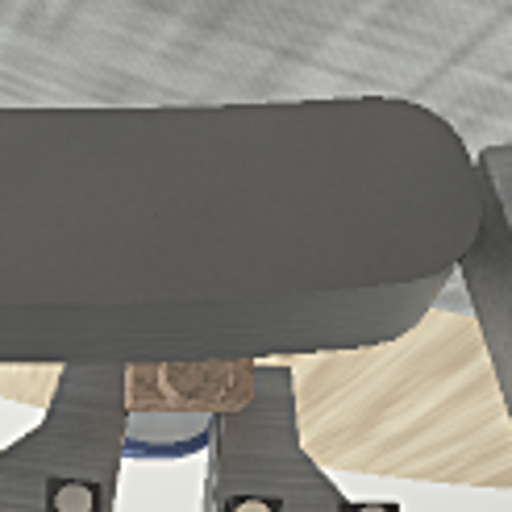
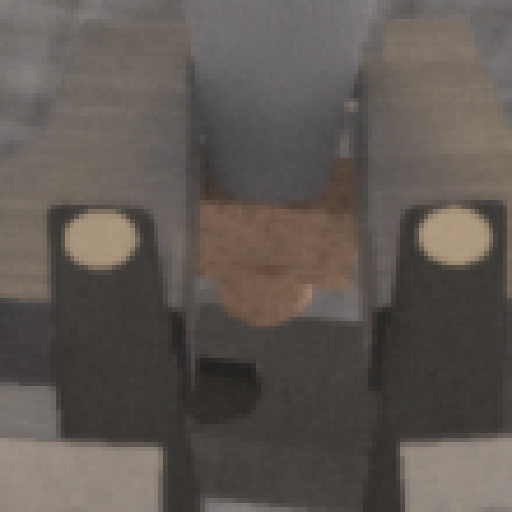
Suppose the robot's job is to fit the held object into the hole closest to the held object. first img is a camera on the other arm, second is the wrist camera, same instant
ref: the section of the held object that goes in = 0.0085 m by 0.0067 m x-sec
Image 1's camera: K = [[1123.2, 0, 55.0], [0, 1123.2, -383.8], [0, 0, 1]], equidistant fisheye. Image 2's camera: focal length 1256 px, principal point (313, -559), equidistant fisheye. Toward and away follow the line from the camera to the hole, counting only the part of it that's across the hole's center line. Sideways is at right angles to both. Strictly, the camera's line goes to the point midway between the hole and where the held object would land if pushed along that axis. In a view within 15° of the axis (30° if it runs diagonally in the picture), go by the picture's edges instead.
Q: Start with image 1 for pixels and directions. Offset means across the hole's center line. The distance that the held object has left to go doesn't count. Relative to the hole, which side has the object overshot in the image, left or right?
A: Left

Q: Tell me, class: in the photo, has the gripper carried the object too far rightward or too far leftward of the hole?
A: It has carried it too far leftward.

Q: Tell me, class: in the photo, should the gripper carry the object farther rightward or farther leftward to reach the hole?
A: It should carry it farther rightward.

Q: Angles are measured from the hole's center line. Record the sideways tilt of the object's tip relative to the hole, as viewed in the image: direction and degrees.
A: Right, 4°

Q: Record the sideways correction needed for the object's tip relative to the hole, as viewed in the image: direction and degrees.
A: Left, 4°

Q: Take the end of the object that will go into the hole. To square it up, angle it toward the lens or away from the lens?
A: Away from the lens
